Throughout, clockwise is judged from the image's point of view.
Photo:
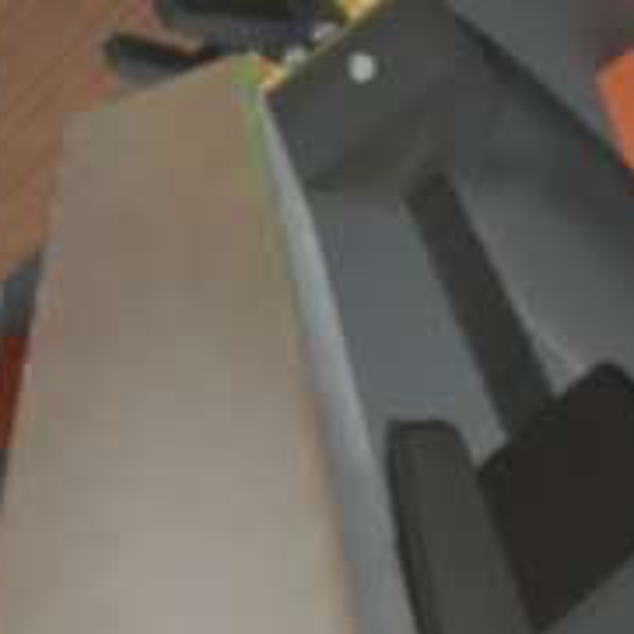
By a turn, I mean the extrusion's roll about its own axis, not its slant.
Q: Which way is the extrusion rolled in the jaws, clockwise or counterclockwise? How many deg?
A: counterclockwise, 18°

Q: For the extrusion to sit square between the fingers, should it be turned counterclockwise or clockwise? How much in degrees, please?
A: clockwise, 18°

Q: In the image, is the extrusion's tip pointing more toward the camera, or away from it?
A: away
